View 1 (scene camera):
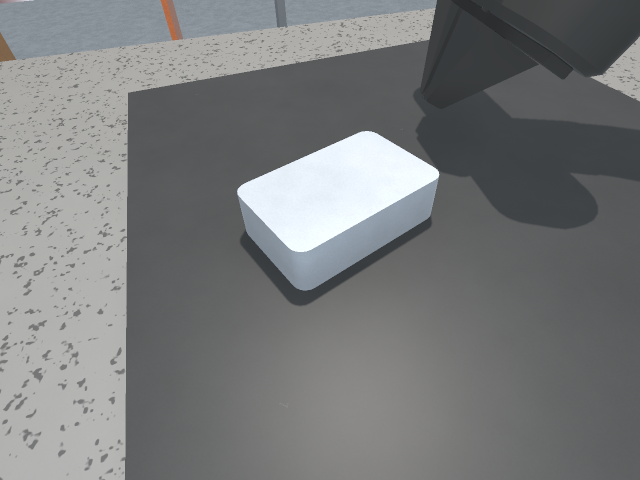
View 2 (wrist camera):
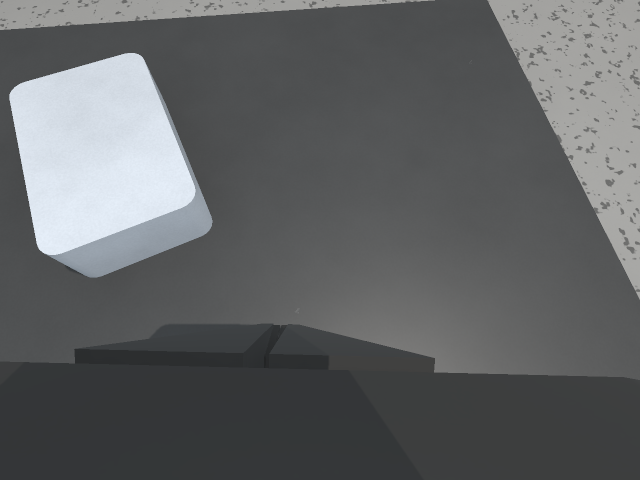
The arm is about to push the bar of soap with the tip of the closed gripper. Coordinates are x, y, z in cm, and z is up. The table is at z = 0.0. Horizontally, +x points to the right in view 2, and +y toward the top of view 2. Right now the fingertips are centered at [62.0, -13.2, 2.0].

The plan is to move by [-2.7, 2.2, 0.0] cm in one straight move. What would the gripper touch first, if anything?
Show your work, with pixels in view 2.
Path of the gripper's tip: [280, 343] to [208, 279]
Height above the table: 2.0 cm to 2.0 cm
Nothing is in the way.
Answer: Nothing
